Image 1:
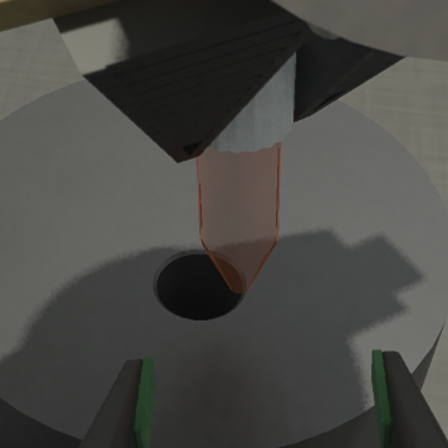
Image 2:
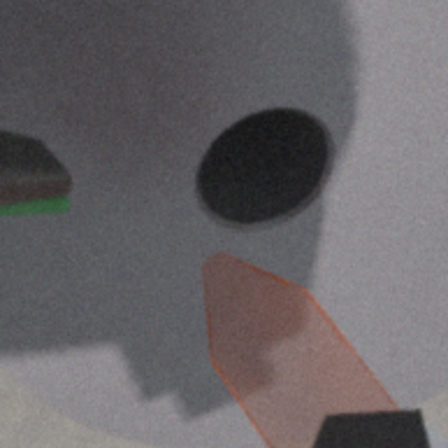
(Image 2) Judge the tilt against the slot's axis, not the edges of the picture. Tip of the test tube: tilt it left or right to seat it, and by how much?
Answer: Right by 7°

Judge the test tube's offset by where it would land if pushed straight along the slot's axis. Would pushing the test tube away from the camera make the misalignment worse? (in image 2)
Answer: Yes

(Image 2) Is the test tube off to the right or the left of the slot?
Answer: It's off to the left.

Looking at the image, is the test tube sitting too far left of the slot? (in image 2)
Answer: Yes

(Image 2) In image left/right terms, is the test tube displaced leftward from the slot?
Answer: Yes

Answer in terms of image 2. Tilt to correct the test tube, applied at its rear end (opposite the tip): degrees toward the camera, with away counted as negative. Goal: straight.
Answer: 2°
